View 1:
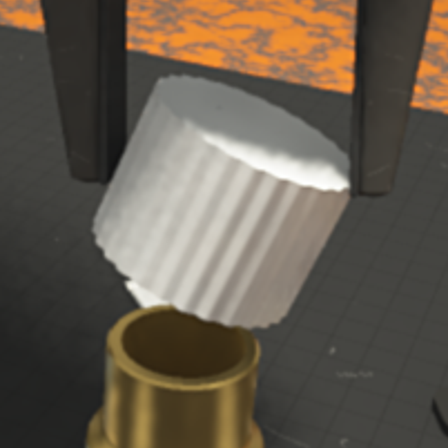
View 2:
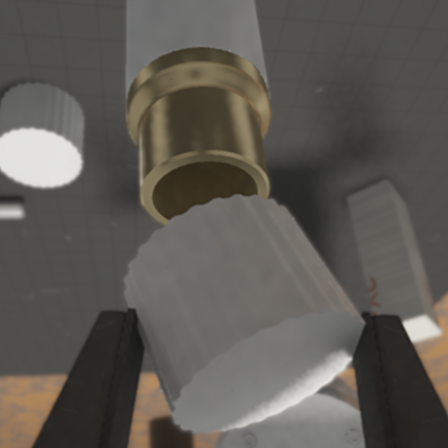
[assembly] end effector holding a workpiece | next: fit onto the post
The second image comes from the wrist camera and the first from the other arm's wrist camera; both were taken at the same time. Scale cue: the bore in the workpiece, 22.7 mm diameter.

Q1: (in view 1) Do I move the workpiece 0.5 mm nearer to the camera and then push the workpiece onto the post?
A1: No. That move goes the wrong way. Swing the workpiece's back end 20° to the left and 4° nearer to the camera, pivoting on its leading end. Move the workpiece 0.5 mm further from the camera. Then guide it straight on.
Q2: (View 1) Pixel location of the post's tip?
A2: [183, 342]
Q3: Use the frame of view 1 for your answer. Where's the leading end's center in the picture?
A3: [191, 263]
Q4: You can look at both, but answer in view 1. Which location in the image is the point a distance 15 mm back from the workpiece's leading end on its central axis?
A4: [239, 167]
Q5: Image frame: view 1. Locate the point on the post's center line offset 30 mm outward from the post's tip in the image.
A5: [199, 143]
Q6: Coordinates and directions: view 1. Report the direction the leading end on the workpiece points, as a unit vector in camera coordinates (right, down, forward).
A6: [-0.40, 0.84, 0.37]
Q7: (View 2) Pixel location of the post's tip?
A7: [205, 197]
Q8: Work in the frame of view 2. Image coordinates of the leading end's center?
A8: [212, 266]
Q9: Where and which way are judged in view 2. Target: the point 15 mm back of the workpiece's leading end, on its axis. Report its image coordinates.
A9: [253, 344]
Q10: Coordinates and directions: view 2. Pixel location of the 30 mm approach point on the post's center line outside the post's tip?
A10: [218, 370]
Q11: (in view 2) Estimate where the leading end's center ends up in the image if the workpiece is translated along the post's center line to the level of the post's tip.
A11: [207, 199]
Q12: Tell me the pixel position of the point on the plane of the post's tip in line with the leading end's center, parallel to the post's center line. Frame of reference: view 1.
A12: [184, 344]
